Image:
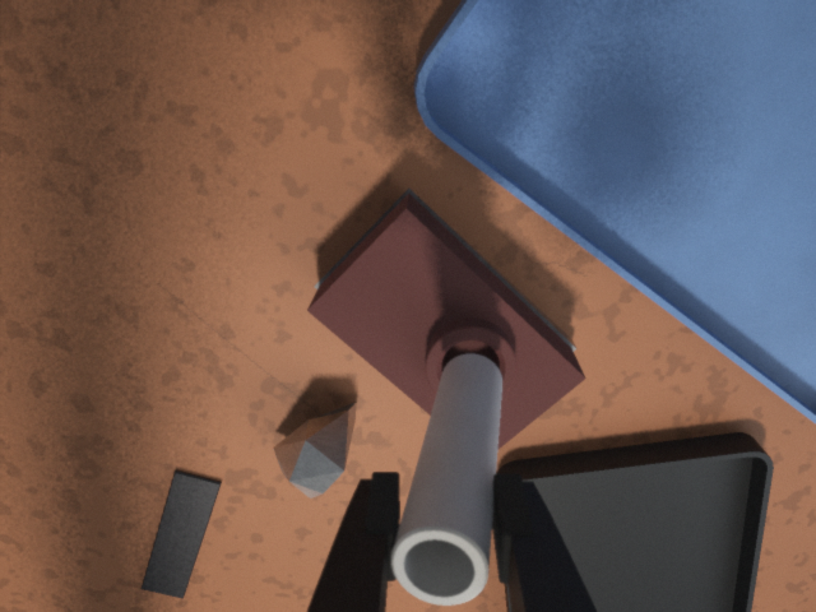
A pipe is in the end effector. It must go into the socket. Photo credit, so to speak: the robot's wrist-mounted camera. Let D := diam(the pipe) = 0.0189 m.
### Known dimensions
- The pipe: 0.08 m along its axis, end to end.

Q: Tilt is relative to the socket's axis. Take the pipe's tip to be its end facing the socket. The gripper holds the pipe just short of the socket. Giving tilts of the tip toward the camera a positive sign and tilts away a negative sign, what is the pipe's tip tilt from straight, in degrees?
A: -3.1°
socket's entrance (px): (470, 369)
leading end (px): (471, 381)
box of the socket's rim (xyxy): [441, 342, 500, 394]
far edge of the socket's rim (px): (474, 394)
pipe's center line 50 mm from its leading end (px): (455, 476)
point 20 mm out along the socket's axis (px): (474, 400)
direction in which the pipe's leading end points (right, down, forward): [0.17, -0.34, 0.93]
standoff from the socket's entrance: 11.3 mm
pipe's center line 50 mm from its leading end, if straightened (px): (483, 485)
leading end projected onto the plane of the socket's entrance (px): (469, 364)
